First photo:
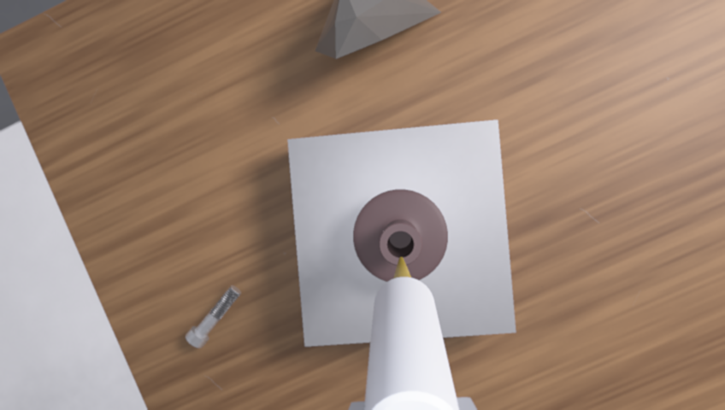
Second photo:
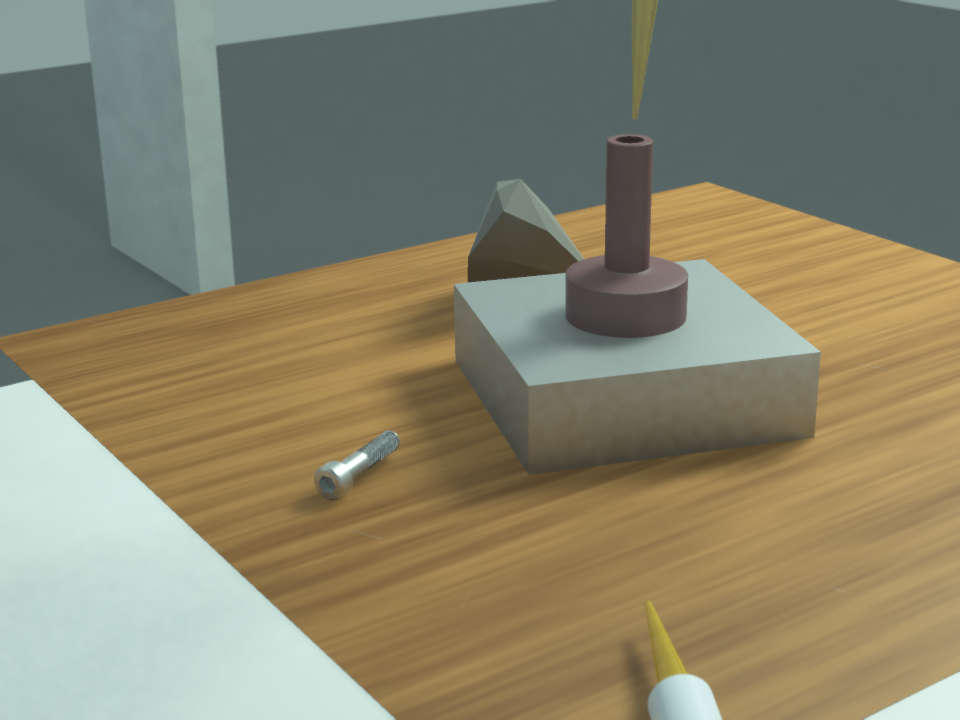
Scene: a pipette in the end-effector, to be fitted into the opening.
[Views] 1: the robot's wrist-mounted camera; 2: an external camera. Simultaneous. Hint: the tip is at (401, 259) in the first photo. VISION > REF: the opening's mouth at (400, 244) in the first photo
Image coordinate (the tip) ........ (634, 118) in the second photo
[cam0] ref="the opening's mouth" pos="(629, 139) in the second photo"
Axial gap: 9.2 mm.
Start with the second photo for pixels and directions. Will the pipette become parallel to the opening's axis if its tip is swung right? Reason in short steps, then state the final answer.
Tip at (634, 118)
30 mm back along its center line: (641, 39)
If it were straight, that would be at (636, 35)
The difference has a component of 4.8 px right
At about 2.82 px/mm, that's 4.8 / 2.82 = 1.7 mm
Its back end leans asin(1.7 / 30) = 3° that way, so its tip points left
Answer: yes

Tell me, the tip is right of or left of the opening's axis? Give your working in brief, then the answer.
Tip at (634, 118), opening at (629, 139)
Gap along the axis ≈ 9.2 mm
Pushed straight in, it lands at (633, 142)
Its miss has a component of 4.1 px right
Scale that way ≈ 2.72 px/mm
Offset = 4.1 / 2.72 = 1.5 mm
Answer: right

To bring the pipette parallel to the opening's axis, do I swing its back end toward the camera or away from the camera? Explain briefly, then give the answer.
Tip at (634, 118)
30 mm back along its center line: (641, 39)
If it were straight, that would be at (636, 35)
The difference has a component of 2.4 px toward the camera
At about 0.52 px/mm, that's 2.4 / 0.52 = 4.6 mm
Its back end leans asin(4.6 / 30) = 9° that way, so its tip points away from the camera
Answer: away

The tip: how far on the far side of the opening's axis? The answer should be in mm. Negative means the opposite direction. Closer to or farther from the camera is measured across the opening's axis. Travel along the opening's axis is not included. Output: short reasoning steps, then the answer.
Tip at (634, 118), opening at (629, 139)
Gap along the axis ≈ 9.2 mm
Pushed straight in, it lands at (633, 142)
Its miss has a component of 3.2 px toward the camera
Scale that way ≈ 0.67 px/mm
Offset = 3.2 / 0.67 = 4.8 mm
Answer: -4.8

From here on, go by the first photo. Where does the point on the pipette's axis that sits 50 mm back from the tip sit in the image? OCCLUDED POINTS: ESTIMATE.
(404, 306)

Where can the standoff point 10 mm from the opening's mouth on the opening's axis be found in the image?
(400, 246)

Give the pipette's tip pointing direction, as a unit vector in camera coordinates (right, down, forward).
[0.05, -0.17, 0.98]

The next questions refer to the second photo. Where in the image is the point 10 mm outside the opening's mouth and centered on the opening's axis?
(630, 113)

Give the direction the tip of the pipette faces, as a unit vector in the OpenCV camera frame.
[-0.03, 0.85, 0.52]

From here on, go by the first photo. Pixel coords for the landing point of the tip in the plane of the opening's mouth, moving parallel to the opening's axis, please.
(401, 257)

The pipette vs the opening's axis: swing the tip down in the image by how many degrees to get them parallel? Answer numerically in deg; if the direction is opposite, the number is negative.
10

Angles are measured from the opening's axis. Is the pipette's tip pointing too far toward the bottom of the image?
No
